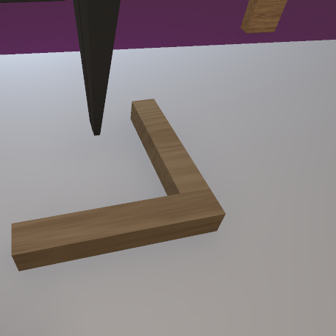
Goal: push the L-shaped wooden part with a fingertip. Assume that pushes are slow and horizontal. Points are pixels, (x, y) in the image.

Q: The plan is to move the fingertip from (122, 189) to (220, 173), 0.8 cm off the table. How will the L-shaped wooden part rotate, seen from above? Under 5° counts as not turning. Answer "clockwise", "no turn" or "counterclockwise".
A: no turn
